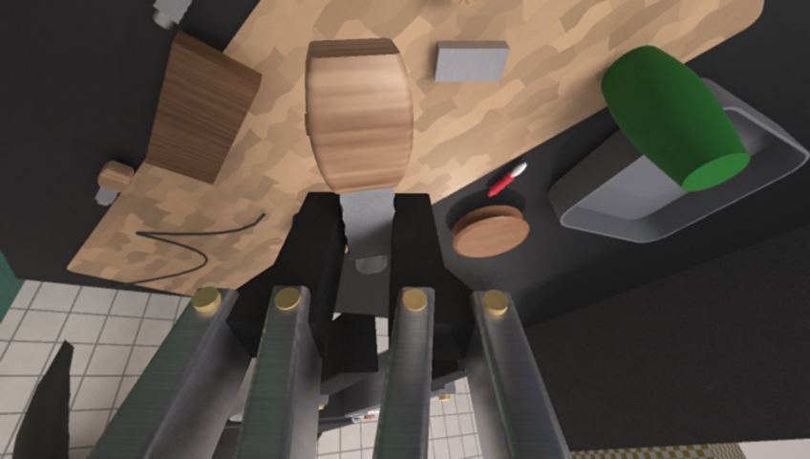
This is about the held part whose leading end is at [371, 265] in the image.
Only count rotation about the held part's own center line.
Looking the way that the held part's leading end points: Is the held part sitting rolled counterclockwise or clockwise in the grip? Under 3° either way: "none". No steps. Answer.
Counterclockwise

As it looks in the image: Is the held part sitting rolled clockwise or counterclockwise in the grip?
Counterclockwise
